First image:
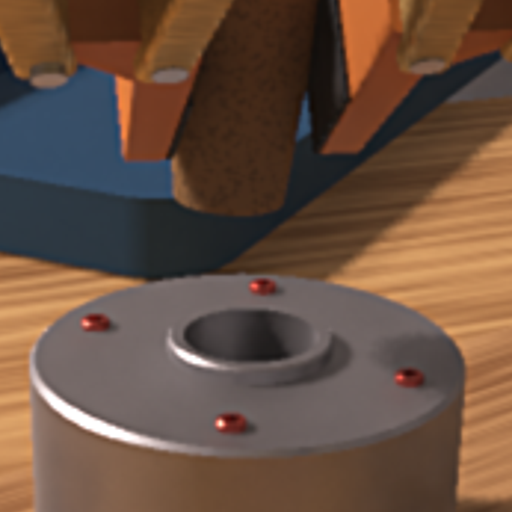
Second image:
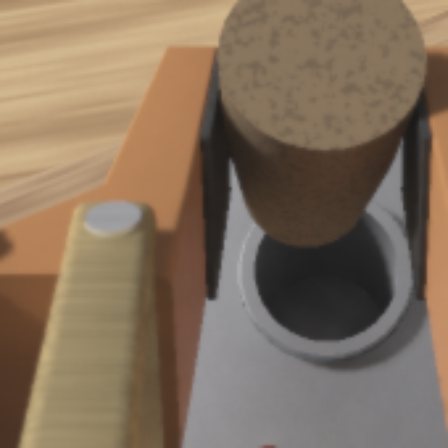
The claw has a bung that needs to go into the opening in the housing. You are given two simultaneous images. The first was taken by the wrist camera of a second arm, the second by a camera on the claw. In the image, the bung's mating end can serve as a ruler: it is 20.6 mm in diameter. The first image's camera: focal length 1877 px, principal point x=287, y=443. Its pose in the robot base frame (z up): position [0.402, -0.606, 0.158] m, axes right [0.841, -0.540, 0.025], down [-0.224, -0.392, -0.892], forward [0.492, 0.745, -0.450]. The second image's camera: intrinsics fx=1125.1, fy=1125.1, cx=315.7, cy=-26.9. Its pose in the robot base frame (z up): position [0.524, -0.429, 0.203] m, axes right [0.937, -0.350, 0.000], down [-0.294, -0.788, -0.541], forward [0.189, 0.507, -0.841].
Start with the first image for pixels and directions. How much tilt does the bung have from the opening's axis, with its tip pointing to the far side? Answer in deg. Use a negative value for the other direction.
-1
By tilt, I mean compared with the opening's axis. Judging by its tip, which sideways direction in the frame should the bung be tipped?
Right
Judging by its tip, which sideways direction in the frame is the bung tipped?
Left
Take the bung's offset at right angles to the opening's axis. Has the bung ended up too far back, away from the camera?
Yes
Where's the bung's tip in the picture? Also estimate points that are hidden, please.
x=228, y=197
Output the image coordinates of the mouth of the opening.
x=250, y=334
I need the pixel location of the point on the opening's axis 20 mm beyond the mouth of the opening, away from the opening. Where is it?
x=253, y=212
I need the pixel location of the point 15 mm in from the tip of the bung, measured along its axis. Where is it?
x=235, y=100
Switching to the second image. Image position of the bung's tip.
x=305, y=185
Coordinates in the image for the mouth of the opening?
x=326, y=268
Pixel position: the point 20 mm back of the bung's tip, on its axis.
x=313, y=119
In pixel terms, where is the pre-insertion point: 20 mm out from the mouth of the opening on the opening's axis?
x=327, y=218
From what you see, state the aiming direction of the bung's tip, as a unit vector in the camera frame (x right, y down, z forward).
[-0.06, 0.54, 0.84]
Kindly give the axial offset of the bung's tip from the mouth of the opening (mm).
21.0
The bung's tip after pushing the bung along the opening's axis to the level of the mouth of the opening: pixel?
x=306, y=239
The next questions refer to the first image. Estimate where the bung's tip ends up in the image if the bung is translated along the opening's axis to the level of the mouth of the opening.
x=227, y=325
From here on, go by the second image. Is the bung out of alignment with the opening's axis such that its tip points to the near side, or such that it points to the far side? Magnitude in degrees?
0°
